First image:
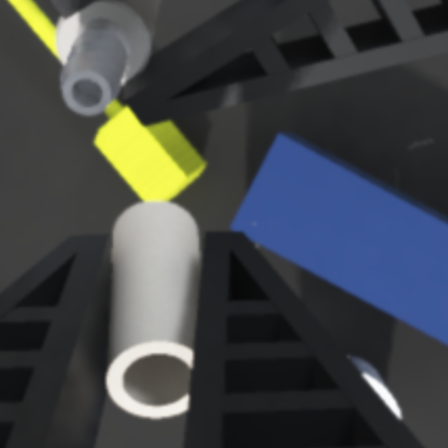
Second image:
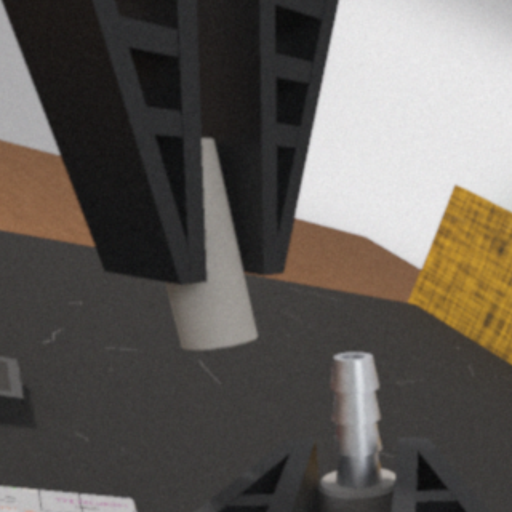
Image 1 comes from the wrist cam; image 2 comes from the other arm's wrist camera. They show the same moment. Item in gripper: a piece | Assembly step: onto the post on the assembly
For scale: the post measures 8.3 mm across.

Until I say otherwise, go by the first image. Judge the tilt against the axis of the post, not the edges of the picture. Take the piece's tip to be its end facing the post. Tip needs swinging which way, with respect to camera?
Away from the camera.
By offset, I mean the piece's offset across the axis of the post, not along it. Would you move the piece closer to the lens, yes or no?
Yes
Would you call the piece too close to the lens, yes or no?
No
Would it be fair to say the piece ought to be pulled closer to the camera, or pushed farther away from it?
pulled
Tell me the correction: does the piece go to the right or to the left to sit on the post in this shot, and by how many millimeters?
To the left, 13.2 millimeters
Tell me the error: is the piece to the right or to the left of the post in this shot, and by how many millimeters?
To the right, 13.2 millimeters
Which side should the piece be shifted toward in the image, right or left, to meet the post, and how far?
Left, 13.2 mm
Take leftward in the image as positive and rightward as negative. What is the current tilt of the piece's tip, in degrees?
5°
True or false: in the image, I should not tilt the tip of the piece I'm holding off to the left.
True
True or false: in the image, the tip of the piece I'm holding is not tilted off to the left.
False
